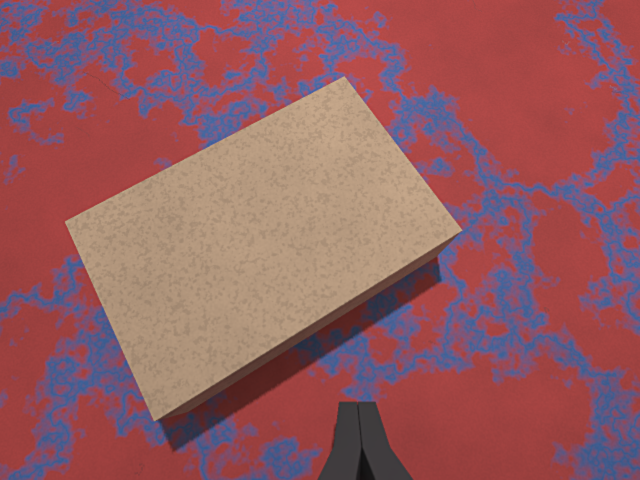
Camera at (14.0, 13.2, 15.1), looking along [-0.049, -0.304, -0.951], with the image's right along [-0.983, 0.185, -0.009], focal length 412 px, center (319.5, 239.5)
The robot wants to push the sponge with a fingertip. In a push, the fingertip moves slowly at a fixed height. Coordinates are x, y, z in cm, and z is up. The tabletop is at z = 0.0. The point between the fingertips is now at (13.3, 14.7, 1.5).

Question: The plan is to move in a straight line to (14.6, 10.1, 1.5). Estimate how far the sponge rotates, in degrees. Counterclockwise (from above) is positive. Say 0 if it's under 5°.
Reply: 0
